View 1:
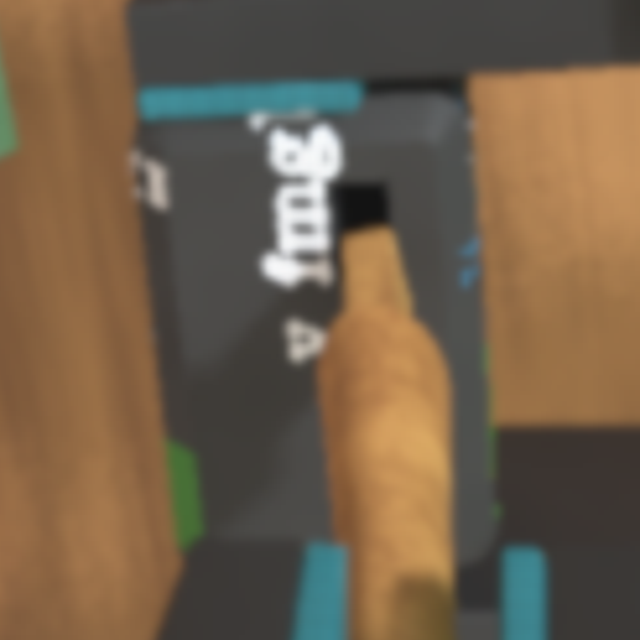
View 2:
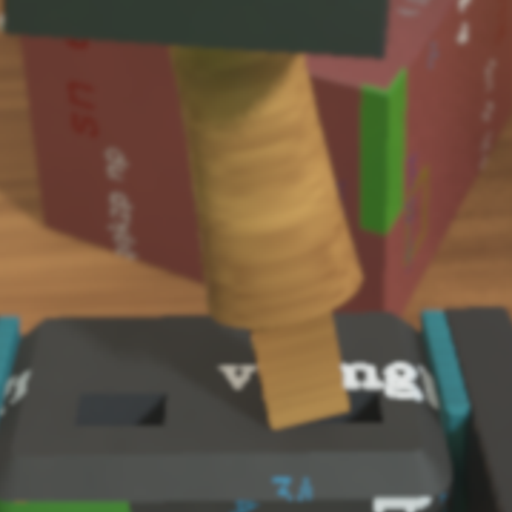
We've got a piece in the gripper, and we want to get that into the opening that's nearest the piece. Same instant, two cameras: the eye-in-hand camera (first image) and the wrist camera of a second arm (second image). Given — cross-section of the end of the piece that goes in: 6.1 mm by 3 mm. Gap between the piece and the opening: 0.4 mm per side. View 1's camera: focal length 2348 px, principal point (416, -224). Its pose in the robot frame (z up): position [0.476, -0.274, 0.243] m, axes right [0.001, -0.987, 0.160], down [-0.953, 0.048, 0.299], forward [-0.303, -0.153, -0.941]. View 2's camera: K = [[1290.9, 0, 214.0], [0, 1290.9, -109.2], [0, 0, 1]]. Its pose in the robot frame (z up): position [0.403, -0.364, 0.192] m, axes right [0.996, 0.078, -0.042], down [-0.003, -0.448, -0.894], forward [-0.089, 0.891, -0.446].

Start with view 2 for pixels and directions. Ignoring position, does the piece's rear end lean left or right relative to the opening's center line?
Left

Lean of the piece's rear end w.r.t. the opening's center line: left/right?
Left

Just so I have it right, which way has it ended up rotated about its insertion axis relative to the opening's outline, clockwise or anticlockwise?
Anticlockwise

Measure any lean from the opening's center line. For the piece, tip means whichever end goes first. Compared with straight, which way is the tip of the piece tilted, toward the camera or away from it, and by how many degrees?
Away from the camera, 4°

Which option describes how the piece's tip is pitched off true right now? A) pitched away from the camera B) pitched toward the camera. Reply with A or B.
A

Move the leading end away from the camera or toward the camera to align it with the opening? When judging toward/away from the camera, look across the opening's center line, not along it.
Away
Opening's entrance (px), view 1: (361, 231)
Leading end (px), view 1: (377, 268)
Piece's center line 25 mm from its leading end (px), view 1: (394, 558)
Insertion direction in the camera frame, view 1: [0.01, -0.30, 0.95]
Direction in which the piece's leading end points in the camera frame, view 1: [-0.05, -0.44, 0.90]
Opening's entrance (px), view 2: (336, 406)
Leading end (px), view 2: (307, 407)
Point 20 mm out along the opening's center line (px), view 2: (336, 177)
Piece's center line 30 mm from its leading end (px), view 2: (239, 65)
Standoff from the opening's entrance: 0.6 mm
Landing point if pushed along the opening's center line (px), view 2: (307, 414)
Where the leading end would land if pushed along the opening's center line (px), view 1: (377, 263)
